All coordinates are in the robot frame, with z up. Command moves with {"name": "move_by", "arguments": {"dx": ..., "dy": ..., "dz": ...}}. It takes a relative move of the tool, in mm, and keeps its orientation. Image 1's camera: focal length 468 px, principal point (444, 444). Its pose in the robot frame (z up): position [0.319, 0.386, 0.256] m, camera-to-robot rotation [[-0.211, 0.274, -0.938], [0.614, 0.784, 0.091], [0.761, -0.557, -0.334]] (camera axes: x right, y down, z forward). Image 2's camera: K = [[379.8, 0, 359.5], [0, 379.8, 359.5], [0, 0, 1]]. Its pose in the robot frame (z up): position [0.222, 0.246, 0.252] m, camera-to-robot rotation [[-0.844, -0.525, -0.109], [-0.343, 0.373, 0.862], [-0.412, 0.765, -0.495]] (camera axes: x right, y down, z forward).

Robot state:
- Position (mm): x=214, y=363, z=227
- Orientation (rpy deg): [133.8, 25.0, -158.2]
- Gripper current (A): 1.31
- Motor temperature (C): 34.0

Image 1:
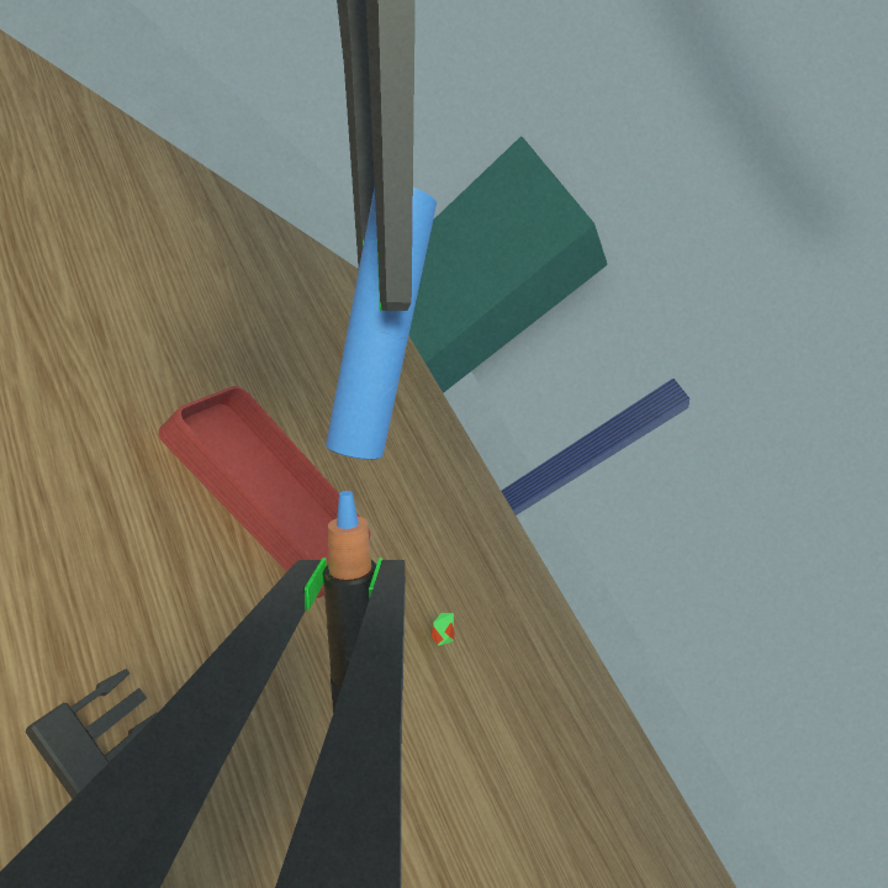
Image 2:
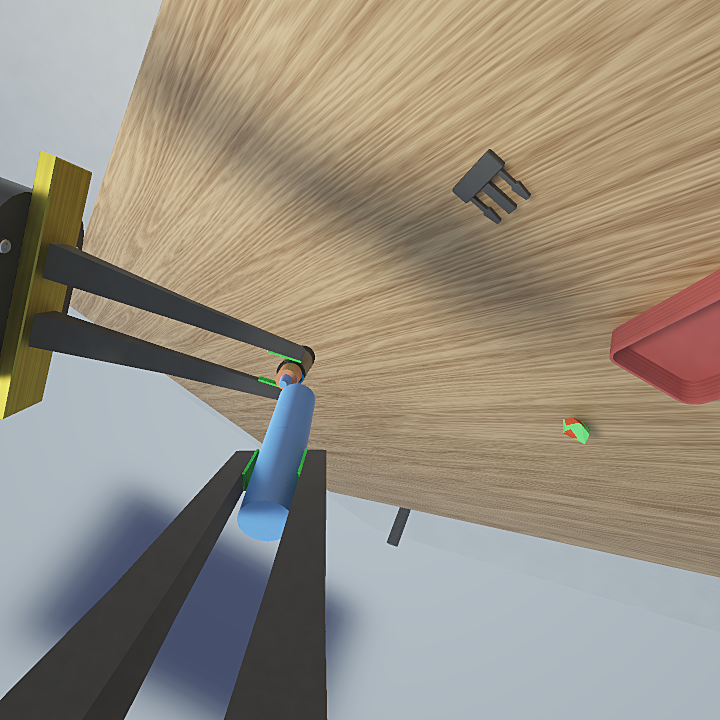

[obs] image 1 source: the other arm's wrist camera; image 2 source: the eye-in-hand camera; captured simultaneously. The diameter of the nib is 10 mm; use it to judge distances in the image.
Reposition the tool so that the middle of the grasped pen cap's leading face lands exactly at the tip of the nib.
{"name": "move_by", "arguments": {"dx": 8, "dy": 6, "dz": -4}}

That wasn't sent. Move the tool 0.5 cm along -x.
{"name": "move_by", "arguments": {"dx": -5, "dy": 0, "dz": 0}}
